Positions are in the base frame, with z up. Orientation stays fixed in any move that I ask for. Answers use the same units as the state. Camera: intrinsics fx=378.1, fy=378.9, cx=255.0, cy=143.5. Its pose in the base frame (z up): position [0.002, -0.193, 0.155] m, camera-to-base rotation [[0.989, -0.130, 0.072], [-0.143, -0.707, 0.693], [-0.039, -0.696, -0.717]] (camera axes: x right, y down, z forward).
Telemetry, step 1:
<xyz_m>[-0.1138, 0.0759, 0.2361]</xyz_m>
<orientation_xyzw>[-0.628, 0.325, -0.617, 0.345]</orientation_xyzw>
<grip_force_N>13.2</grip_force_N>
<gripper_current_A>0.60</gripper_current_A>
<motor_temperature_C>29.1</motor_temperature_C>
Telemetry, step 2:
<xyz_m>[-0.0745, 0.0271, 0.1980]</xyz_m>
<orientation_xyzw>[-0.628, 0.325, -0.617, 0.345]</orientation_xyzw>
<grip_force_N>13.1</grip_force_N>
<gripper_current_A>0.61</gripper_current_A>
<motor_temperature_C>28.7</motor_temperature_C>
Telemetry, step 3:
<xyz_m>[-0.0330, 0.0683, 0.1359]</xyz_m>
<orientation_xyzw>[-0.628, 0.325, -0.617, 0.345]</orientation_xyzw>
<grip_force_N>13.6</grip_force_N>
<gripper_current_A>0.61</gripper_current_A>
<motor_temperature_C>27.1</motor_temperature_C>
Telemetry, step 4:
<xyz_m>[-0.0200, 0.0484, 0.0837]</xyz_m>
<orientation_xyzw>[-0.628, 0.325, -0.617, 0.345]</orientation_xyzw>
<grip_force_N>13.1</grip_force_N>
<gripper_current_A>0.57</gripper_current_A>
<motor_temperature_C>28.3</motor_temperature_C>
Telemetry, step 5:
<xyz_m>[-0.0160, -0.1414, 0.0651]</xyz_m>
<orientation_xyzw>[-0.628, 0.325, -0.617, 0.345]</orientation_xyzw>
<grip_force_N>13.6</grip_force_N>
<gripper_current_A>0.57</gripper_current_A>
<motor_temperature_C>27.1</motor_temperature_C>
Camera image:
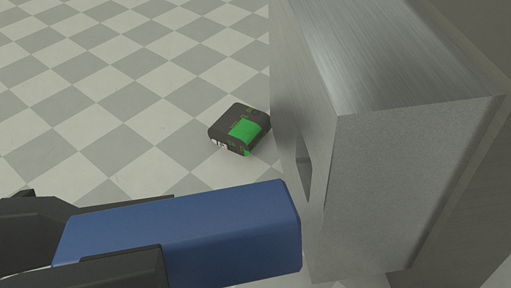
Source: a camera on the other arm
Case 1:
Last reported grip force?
13.6 N
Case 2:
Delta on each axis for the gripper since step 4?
[0.0040, -0.1898, -0.0186]
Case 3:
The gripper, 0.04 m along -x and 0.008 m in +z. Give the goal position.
[-0.0560, -0.1414, 0.0731]
